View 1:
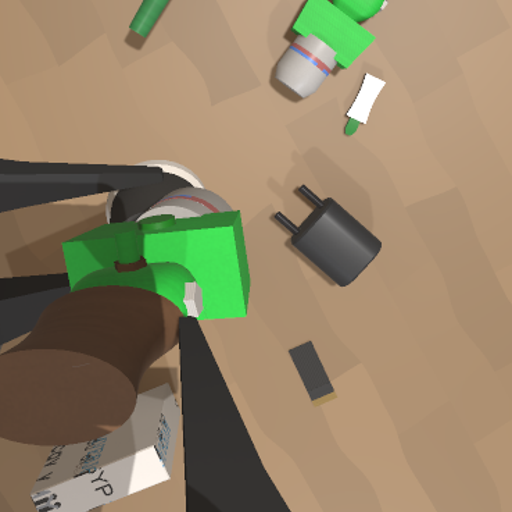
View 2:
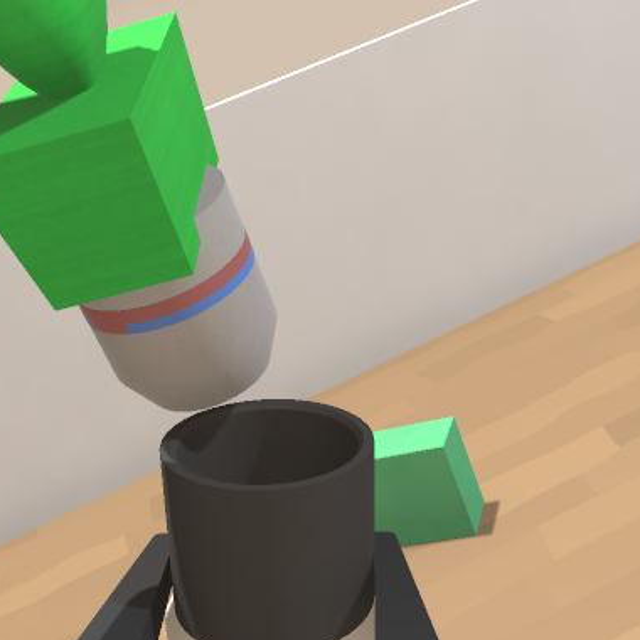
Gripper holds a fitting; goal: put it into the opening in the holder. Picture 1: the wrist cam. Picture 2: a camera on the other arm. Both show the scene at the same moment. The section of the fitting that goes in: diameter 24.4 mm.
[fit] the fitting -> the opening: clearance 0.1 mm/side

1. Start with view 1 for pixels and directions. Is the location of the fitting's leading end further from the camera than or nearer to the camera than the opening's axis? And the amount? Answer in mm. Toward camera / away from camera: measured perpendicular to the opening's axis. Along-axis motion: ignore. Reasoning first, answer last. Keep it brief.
View 1: tip at (199, 227), opening at (158, 256)
View 2: tip at (210, 371), opening at (268, 440)
Let g be the gap along the axis, d the offset away from view 1's camera, and s the offset to the right in view 1
s ≈ 11.6 mm
In view 1 it looks -7.6 mm out along the axis: 0.5 g + 0.86 d - 0.04 s = -7.6
In view 2 it looks 10.5 mm out along the axis: 0.91 g - 0.11 d + 0.41 s = 10.5
Solving: g = 5.0 mm, d = -11.2 mm
So: 11.2 mm nearer
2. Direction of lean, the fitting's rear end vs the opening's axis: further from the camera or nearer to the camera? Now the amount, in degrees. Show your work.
Tip at (199, 227)
50 mm back along its center line: (144, 287)
If it were straight, that would be at (210, 337)
The difference has a component of 44.9 px nearer to the camera
At about 3.94 px/mm, that's 44.9 / 3.94 = 11.4 mm
Its rear end leans asin(11.4 / 50) = 13° that way, so its tip points further from the camera
So: 13° nearer
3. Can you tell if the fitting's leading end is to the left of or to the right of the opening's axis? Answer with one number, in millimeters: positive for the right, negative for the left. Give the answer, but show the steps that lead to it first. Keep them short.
Tip at (199, 227), opening at (158, 256)
Gap along the axis ≈ 5.0 mm
Pushed straight in, it lands at (198, 218)
Its miss has a component of 42.1 px to the right
Scale that way ≈ 3.63 px/mm
Offset = 42.1 / 3.63 = 11.6 mm
So: 11.6
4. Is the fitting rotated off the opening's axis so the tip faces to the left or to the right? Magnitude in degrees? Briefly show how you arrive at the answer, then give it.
Tip at (199, 227)
50 mm back along its center line: (144, 287)
If it were straight, that would be at (210, 337)
The difference has a component of 63.2 px to the left
At about 4.71 px/mm, that's 63.2 / 4.71 = 13.4 mm
Its rear end leans asin(13.4 / 50) = 16° that way, so its tip points to the right
So: 16° right
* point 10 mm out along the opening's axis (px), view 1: (158, 274)
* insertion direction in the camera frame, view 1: [-0.04, -0.46, 0.89]
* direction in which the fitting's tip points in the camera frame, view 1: [0.24, -0.24, 0.94]
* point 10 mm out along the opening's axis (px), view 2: (264, 371)
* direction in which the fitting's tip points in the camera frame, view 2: [0.25, 0.77, 0.59]
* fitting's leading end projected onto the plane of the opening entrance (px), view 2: (212, 402)
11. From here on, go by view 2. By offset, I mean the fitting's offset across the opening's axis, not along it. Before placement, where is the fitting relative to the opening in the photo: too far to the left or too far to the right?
It's too far to the left.
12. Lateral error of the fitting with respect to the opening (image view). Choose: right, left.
Left
